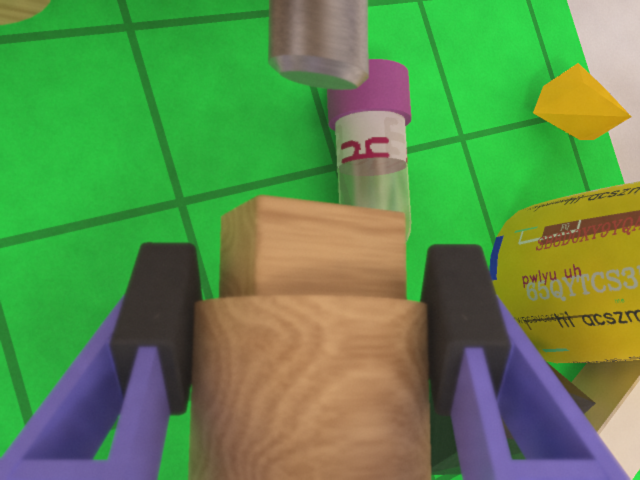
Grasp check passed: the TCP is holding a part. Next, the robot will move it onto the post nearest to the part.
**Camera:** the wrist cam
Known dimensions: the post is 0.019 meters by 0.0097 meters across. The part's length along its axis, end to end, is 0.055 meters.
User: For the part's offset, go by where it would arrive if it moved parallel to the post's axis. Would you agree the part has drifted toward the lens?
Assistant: No

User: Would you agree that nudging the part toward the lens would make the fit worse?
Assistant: No

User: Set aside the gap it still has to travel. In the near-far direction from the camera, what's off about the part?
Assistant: It's too far from the camera.

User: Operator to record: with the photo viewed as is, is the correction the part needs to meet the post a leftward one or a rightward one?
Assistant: Rightward
